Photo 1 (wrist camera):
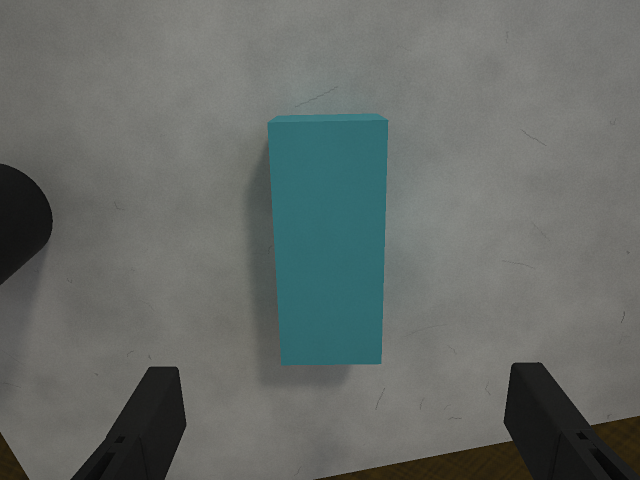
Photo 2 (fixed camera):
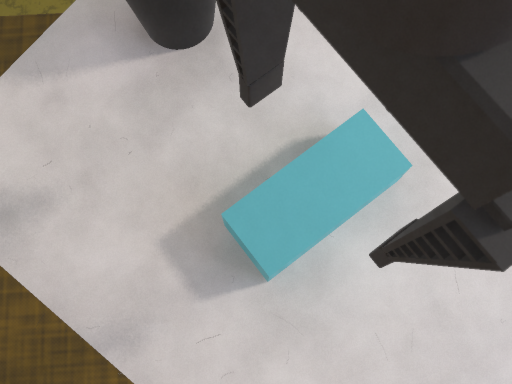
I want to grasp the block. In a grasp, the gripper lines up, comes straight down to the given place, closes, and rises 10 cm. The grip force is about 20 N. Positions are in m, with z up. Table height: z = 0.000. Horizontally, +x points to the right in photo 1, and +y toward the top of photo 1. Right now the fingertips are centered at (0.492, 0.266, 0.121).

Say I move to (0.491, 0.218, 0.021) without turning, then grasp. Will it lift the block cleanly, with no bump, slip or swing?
Yes
